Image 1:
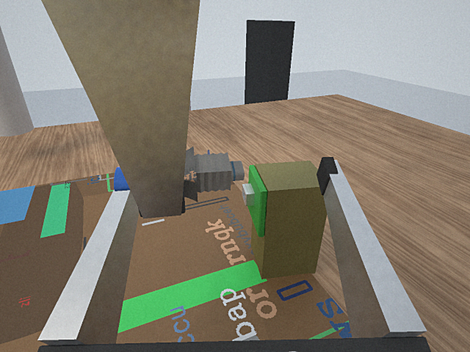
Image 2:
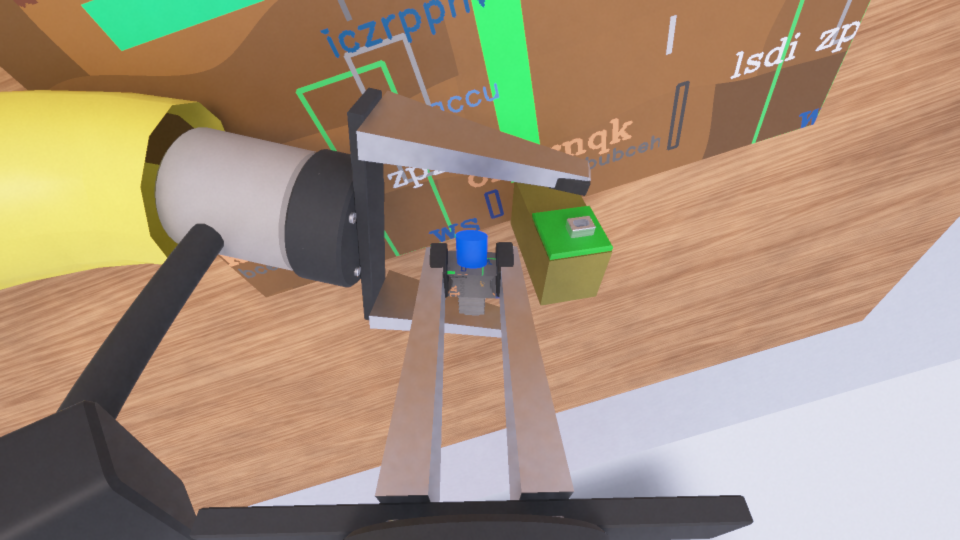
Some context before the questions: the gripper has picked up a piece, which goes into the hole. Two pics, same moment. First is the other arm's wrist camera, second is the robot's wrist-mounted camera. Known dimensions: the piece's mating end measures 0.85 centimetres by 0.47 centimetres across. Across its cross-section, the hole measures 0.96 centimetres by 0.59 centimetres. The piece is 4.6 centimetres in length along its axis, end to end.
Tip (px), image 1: (242, 170)
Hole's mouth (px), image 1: (243, 194)
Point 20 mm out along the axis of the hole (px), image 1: (215, 197)
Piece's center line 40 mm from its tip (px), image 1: (133, 177)
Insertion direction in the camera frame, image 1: [0.98, -0.07, 0.16]
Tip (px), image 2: (472, 310)
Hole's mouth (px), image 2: (581, 222)
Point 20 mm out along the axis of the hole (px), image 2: (588, 195)
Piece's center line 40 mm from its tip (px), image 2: (471, 247)
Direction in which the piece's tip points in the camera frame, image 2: [-0.01, 0.65, 0.76]
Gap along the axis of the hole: 16.8 mm
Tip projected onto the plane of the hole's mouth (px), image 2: (472, 331)
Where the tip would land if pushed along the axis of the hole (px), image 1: (284, 167)

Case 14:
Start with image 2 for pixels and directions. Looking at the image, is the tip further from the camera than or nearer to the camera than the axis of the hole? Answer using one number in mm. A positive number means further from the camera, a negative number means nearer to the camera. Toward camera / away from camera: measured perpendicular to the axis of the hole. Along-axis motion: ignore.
-85.1

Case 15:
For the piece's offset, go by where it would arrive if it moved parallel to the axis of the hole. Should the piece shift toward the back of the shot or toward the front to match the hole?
Toward the back

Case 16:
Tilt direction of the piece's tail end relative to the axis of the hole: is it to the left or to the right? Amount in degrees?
0 degrees

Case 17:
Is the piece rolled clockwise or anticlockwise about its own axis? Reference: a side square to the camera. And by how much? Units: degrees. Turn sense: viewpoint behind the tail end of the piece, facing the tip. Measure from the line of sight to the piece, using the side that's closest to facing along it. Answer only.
Clockwise, 5 degrees

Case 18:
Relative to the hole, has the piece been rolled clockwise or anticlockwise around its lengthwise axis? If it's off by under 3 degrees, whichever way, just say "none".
Clockwise

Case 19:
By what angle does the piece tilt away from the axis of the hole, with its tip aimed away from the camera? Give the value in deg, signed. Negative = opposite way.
0

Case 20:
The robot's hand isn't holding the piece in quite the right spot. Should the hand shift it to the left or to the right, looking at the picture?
It should shift it to the right.

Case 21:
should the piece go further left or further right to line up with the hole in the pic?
further right

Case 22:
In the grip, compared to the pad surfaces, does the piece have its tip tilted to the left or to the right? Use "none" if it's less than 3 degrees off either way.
none

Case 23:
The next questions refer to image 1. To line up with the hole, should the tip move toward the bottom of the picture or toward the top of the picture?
Down

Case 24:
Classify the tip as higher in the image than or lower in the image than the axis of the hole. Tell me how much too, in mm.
Higher, 12.3 mm
